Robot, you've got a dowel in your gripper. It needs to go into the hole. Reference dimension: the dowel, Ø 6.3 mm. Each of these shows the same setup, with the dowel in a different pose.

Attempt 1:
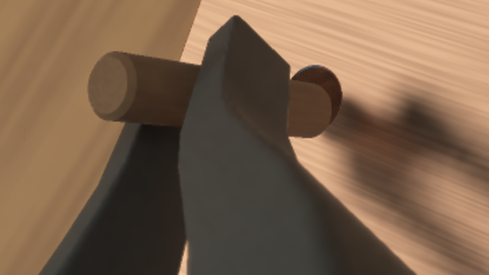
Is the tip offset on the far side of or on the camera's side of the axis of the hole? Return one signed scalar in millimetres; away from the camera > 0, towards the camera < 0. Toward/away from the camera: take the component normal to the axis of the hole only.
-2.2

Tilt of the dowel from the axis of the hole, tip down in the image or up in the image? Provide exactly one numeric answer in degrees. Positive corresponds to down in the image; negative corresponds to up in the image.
-5

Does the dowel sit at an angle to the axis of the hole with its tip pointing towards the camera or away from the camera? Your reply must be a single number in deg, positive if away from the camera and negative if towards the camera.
-4

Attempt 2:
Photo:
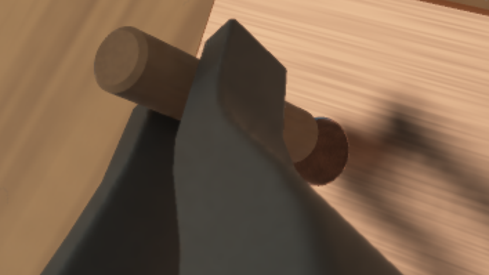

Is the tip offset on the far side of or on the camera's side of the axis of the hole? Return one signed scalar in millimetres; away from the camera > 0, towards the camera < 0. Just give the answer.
1.5

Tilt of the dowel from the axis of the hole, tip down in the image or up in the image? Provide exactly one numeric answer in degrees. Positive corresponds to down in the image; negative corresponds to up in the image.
4

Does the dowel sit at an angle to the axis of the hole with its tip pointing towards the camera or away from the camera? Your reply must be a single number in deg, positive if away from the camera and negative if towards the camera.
-3

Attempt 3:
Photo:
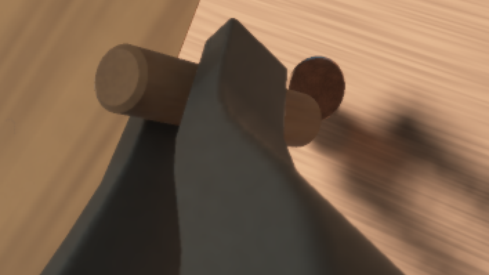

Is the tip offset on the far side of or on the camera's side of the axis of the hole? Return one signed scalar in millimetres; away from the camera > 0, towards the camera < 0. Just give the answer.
-1.6

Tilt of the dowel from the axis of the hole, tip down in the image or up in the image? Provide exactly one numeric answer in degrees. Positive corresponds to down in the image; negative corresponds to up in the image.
-3

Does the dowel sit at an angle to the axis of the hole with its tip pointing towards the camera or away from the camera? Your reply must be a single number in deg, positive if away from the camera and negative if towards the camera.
-1

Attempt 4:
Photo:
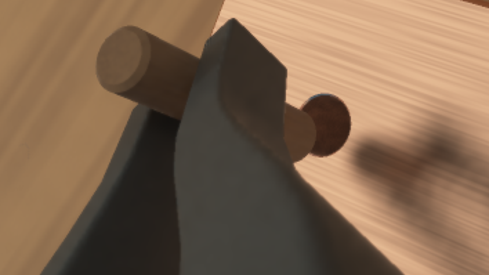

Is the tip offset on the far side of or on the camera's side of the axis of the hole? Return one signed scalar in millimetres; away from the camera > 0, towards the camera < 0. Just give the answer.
-2.4

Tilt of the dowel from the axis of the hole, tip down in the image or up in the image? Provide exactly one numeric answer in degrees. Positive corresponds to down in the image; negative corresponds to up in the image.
4

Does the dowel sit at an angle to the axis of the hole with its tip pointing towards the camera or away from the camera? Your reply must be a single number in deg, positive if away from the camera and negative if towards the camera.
-2
